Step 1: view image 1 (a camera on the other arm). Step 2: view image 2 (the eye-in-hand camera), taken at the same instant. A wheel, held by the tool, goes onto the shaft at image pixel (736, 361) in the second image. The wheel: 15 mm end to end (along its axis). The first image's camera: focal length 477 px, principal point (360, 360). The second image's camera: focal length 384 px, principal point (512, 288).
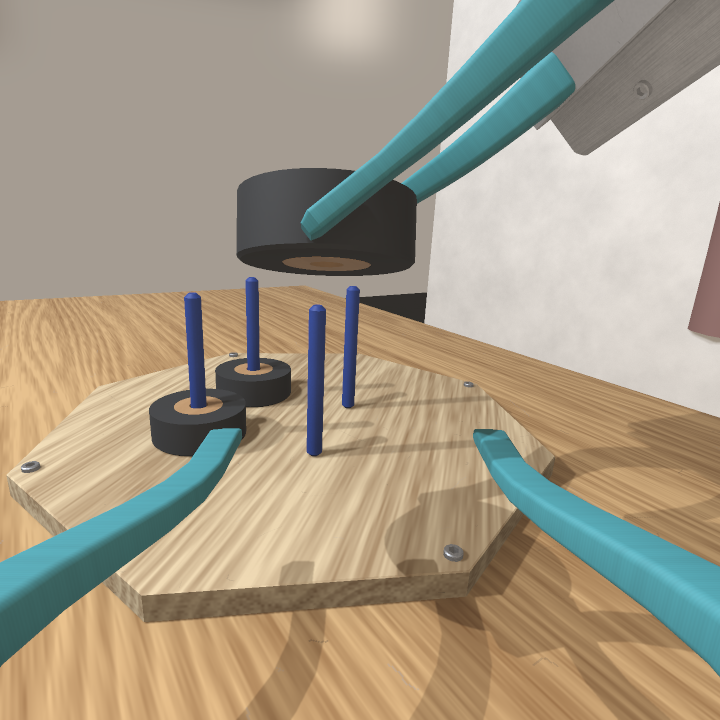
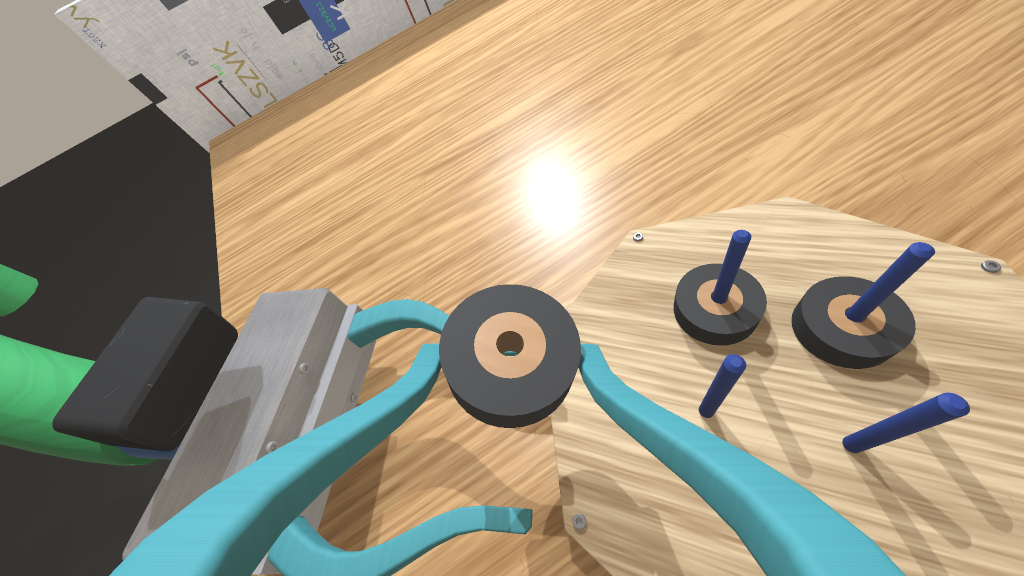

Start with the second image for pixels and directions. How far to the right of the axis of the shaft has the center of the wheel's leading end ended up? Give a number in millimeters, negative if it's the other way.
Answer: -71
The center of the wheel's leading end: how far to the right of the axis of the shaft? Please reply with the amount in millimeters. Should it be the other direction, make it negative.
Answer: -71
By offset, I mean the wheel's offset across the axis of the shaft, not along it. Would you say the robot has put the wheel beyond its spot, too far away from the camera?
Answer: No
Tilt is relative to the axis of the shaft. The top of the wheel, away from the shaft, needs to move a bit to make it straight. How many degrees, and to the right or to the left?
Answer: 15° to the left
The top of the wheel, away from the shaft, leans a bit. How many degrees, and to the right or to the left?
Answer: 15° to the right
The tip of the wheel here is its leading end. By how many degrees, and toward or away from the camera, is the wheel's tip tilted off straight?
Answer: 2 degrees, toward the camera.
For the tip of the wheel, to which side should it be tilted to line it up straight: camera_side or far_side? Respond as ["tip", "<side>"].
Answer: ["tip", "far_side"]
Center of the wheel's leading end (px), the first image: (326, 264)
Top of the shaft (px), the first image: (317, 305)
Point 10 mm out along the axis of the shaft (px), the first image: (318, 279)
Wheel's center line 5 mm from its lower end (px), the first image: (327, 242)
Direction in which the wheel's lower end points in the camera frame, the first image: [-0.02, 1.00, 0.04]
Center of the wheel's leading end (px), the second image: (510, 362)
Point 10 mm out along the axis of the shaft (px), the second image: (743, 350)
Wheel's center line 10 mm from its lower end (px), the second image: (510, 350)
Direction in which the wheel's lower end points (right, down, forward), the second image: [0.00, 0.54, 0.84]
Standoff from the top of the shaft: 24 mm
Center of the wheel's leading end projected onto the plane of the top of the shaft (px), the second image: (526, 385)
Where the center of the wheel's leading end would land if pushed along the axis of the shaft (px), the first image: (324, 361)
